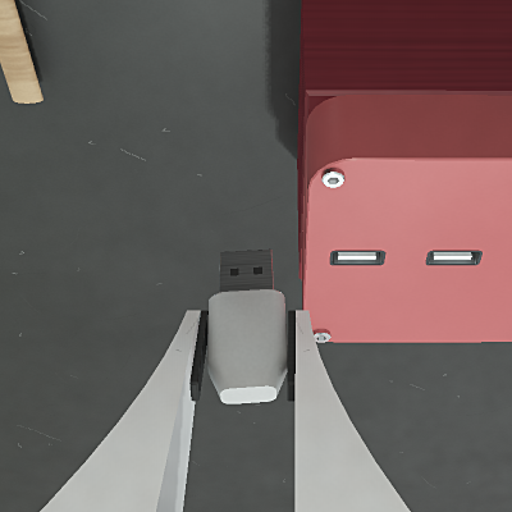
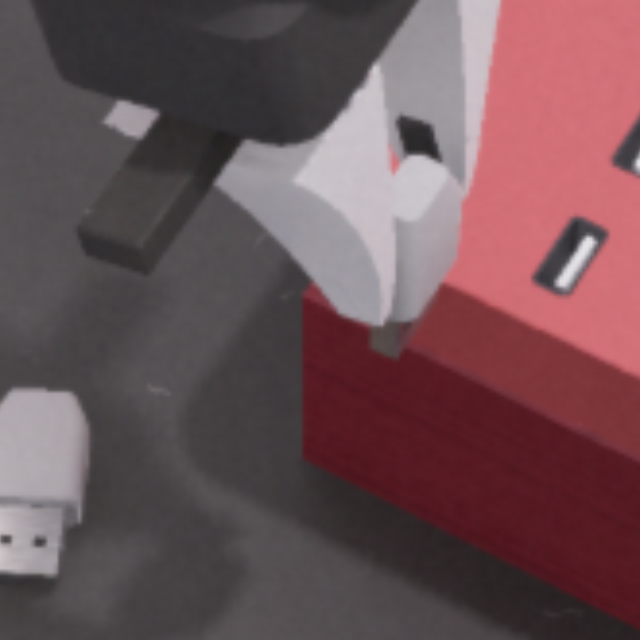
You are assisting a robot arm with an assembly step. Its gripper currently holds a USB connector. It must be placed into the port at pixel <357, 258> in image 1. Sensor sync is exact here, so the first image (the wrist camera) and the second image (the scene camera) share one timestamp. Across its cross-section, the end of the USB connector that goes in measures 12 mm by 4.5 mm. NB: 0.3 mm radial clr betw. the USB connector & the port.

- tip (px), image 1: [246, 255]
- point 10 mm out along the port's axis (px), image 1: [360, 293]
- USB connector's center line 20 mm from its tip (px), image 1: [247, 336]
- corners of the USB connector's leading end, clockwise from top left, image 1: [219, 251], [271, 248], [272, 259], [221, 262]
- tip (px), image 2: [402, 324]
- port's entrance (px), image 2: [570, 256]
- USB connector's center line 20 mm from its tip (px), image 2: [409, 241]
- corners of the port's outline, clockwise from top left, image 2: [575, 218], [605, 233], [565, 294], [535, 280]
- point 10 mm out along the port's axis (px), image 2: [573, 218]
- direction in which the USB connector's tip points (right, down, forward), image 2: [-0.08, 0.67, 0.74]
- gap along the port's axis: 8.2 mm
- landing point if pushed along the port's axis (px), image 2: [401, 355]
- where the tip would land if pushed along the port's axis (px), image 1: [247, 226]

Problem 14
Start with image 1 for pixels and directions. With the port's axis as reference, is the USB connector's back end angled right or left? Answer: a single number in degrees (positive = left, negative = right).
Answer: -3

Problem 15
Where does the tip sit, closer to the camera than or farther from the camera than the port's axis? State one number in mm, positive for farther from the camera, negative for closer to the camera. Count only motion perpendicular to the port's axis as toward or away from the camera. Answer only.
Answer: -14.0

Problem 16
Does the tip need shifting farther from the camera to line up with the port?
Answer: yes

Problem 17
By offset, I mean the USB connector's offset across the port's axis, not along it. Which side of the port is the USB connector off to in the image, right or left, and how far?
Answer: Left, 27.0 mm

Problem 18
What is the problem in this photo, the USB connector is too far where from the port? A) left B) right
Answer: A
